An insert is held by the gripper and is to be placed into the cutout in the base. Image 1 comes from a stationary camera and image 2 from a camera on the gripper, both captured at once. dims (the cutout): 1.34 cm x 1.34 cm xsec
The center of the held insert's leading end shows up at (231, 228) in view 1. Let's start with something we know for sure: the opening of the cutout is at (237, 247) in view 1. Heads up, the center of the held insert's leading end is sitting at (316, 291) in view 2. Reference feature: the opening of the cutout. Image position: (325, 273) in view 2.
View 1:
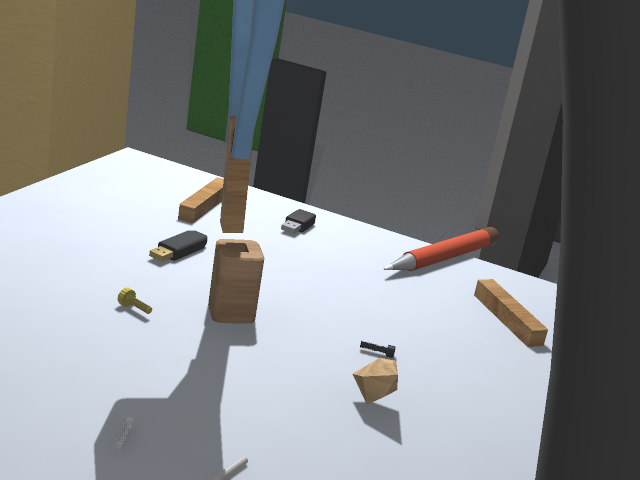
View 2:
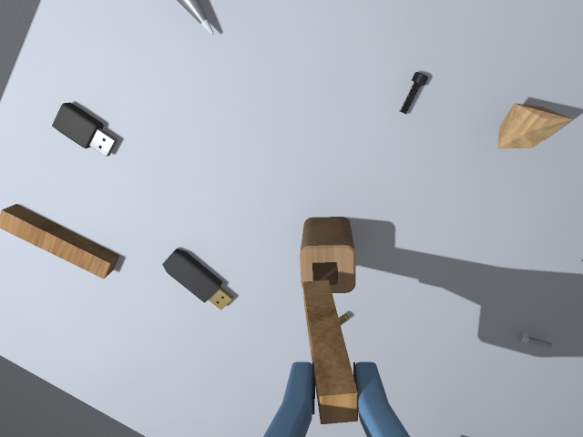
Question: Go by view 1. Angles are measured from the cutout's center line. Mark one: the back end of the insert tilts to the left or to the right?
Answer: left

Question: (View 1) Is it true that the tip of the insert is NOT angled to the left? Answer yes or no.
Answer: yes

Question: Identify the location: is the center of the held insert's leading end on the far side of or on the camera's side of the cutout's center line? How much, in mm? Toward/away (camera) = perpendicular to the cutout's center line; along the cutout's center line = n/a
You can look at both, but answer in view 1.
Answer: far side, 3.8 mm

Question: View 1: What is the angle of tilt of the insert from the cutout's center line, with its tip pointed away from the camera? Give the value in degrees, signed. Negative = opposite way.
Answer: 8

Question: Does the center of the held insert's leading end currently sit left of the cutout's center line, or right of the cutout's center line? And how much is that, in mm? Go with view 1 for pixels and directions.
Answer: left, 5.2 mm
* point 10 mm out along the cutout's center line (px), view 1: (239, 233)
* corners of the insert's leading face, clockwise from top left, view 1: (220, 223), (239, 223), (242, 232), (223, 233)
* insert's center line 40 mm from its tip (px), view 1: (236, 172)
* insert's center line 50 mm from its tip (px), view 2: (329, 359)
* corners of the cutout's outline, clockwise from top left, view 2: (312, 262), (337, 262), (338, 284), (313, 284)
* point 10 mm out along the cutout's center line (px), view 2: (325, 282)
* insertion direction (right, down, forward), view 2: [0.08, -0.33, 0.94]
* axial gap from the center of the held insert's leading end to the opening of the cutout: 11.1 mm
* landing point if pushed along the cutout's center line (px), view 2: (316, 281)
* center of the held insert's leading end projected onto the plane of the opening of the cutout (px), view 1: (229, 243)

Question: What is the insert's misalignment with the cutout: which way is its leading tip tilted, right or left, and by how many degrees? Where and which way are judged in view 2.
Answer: Left, 7 degrees

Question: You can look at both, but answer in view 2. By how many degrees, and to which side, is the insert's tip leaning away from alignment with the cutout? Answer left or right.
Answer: 7 degrees, left
